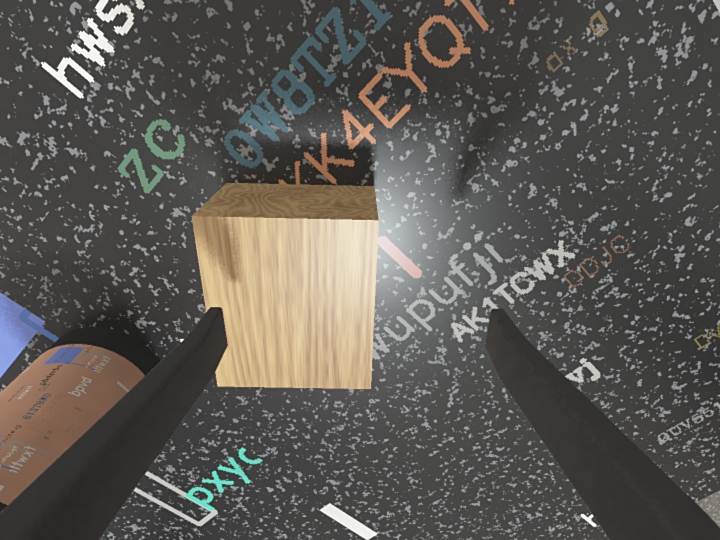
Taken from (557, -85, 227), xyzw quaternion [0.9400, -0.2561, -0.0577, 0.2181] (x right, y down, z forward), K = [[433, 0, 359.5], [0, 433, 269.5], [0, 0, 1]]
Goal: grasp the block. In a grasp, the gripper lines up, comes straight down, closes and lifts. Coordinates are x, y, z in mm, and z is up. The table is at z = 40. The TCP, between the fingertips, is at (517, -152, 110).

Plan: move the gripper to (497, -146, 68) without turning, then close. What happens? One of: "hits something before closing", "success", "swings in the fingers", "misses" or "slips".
success

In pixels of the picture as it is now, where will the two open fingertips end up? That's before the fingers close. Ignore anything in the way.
(206, 281) and (409, 282)

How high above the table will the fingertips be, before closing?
28 mm
